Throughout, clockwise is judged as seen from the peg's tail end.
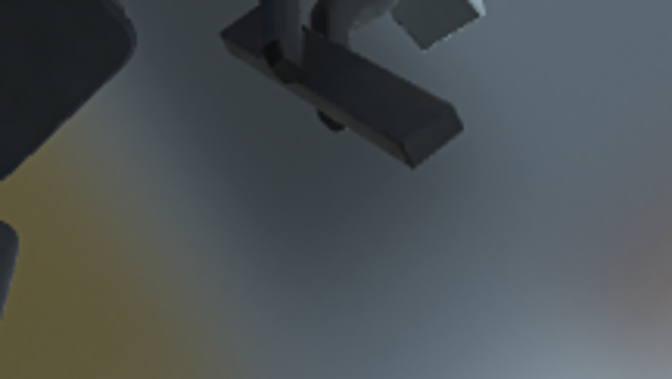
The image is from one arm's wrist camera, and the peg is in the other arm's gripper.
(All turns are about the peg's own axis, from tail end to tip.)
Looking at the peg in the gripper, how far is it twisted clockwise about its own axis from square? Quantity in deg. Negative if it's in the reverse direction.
-17

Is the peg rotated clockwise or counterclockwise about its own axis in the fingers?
Counterclockwise
